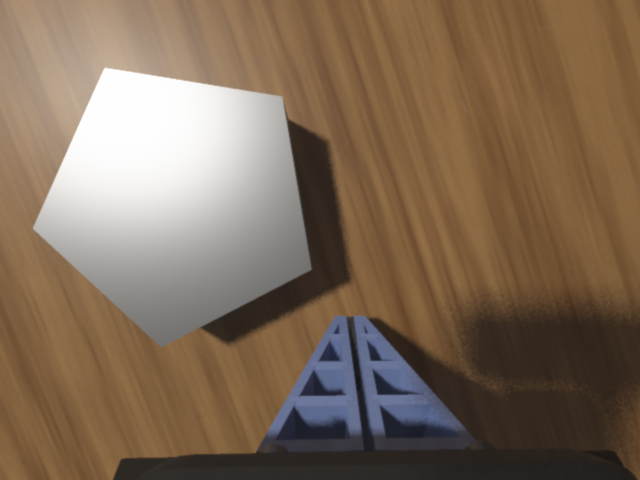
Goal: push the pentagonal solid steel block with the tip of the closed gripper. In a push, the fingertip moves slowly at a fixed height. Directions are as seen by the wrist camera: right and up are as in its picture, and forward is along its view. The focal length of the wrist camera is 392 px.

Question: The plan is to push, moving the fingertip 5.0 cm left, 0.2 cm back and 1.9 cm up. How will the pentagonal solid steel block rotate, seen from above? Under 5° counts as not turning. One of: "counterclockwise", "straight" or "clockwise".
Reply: clockwise
